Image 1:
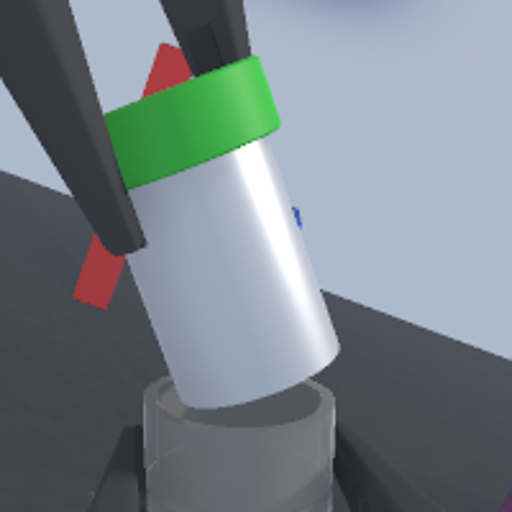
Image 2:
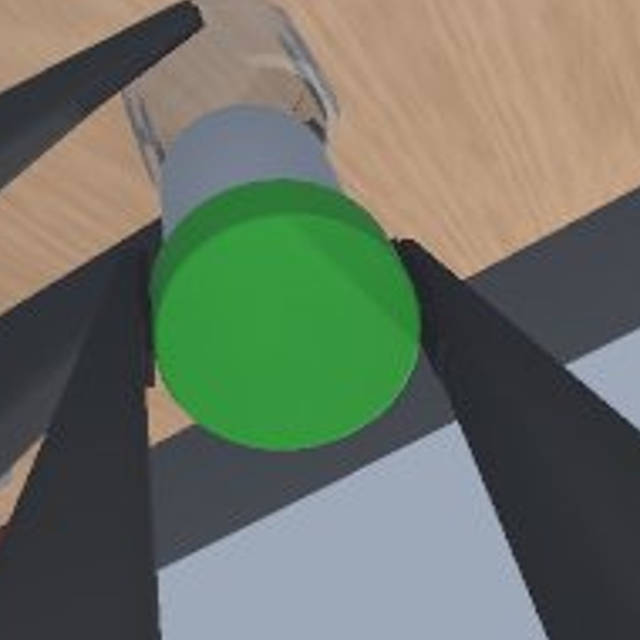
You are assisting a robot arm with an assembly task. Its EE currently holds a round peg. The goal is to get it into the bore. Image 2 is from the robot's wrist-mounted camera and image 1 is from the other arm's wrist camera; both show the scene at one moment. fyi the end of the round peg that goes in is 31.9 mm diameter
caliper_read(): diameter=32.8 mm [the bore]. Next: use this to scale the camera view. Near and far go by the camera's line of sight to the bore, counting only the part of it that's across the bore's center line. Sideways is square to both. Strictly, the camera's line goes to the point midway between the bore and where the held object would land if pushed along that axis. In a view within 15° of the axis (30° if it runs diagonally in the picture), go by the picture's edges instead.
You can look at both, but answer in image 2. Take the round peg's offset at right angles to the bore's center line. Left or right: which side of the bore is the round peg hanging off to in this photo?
left
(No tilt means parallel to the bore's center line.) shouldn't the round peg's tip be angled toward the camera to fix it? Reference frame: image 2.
yes
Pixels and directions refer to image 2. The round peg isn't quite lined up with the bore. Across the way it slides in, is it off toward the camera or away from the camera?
away
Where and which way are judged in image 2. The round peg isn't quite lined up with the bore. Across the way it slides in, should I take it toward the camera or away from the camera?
toward
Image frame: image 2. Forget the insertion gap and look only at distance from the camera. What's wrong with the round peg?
Too far from the camera.
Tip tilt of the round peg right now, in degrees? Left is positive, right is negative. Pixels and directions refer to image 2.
-3°
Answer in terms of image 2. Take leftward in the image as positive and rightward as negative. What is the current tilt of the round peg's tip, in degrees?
-3°
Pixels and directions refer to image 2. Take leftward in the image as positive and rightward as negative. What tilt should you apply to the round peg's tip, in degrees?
3°
